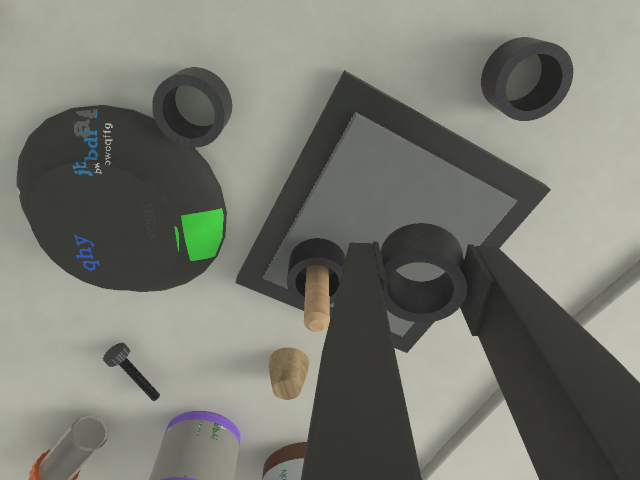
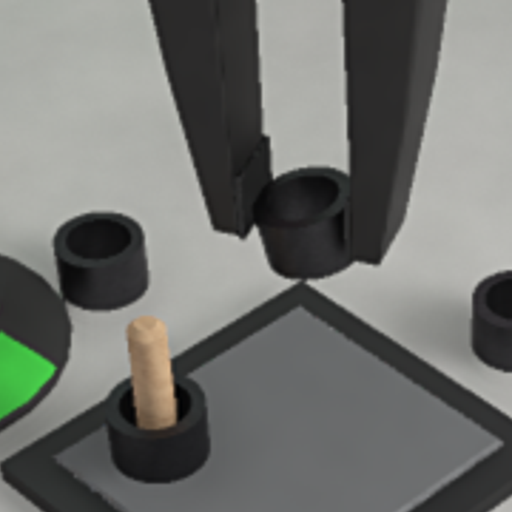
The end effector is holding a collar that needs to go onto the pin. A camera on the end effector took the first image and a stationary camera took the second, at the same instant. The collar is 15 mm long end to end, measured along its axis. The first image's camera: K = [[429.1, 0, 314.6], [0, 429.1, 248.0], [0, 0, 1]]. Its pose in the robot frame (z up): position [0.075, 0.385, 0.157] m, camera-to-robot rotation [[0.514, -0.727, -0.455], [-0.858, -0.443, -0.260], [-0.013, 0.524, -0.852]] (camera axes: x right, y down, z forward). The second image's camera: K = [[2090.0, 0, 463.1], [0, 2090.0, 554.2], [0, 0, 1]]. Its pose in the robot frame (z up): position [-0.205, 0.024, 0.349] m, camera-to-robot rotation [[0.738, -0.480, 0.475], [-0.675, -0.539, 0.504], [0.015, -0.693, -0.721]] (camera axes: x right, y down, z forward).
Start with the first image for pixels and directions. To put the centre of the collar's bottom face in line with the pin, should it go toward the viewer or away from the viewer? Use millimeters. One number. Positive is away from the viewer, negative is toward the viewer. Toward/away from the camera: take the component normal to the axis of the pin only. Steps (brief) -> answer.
The first image: leading end at [420, 257], pin at [316, 325]
The second image: leading end at [317, 249], pin at [145, 322]
Let g be the gap along the axis, d the offset away from the first image's camera, and s the offset to the right in the first image
s ≈ 34.9 mm
In the first image it looks -19.9 mm out along the axis: 0.67 g + 0.73 d - 0.13 s = -19.9
In the second image it looks 12.4 mm out along the axis: 0.77 g - 0.61 d - 0.19 s = 12.4
Solving: g = 4.7 mm, d = -25.3 mm
Answer: +25.3
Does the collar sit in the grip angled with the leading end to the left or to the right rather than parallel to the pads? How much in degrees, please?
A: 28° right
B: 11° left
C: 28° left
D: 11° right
D
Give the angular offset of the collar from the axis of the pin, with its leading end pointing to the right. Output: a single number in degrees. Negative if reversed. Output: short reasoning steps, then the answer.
Leading end at [420, 257]
10 mm back along its center line: [420, 278]
If it were straight, that would be at [427, 277]
The difference has a component of 7.6 px to the left
At about 3.75 px/mm, that's 7.6 / 3.75 = 2.0 mm
Its rear end leans asin(2.0 / 10) = 12° that way, so its leading end points to the right
Answer: +12
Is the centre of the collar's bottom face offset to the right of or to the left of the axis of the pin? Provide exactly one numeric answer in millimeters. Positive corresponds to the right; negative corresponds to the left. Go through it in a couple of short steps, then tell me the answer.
Leading end at [420, 257], pin at [316, 325]
Gap along the axis ≈ 4.9 mm
Pushed straight on, it lands at [417, 249]
Its miss has a component of 109.9 px to the right
Scale that way ≈ 3.14 px/mm
Offset = 109.9 / 3.14 = 35.0 mm
Answer: +35.0
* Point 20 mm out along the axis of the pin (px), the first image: [316, 371]
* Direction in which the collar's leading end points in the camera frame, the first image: [0.21, -0.54, 0.82]
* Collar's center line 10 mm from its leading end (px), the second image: [307, 214]
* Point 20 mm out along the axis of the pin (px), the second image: [136, 251]
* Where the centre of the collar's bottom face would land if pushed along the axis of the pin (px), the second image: [318, 266]
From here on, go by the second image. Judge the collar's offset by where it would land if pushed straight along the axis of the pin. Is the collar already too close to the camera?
No
